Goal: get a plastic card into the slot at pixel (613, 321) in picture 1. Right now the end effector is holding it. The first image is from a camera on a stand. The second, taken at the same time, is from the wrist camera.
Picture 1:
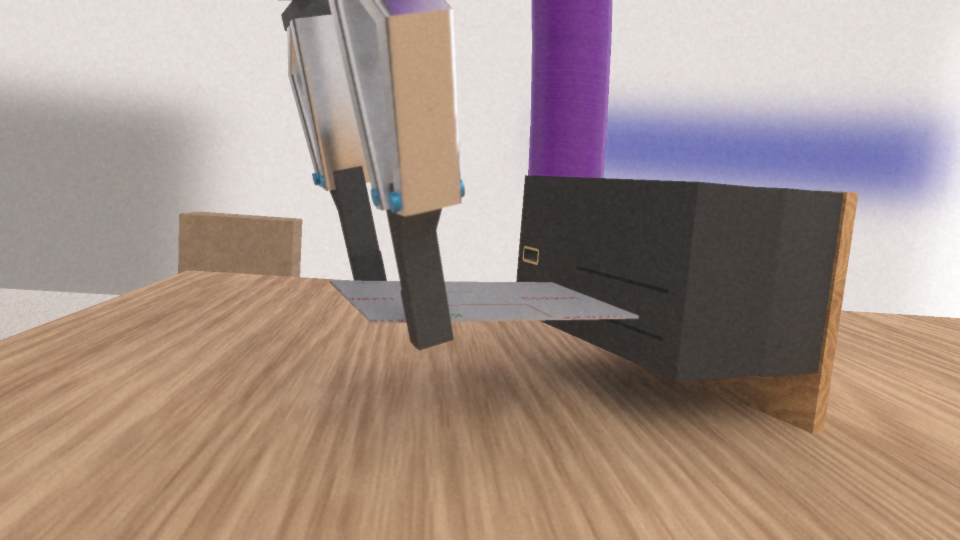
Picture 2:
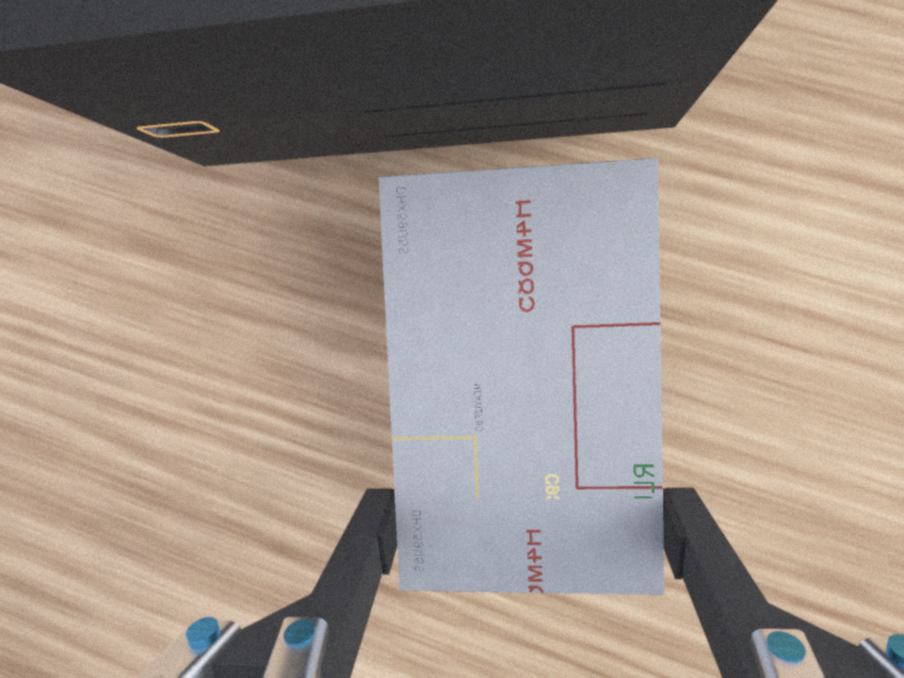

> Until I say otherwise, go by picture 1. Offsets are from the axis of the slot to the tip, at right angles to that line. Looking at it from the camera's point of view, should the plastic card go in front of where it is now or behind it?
behind

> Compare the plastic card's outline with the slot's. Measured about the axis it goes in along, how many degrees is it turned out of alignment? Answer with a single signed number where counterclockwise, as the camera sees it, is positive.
-2 degrees

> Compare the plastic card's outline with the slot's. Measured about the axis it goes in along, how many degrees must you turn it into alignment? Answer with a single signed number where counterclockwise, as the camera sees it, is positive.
+2 degrees

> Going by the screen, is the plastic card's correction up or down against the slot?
The correction is down on the screen.
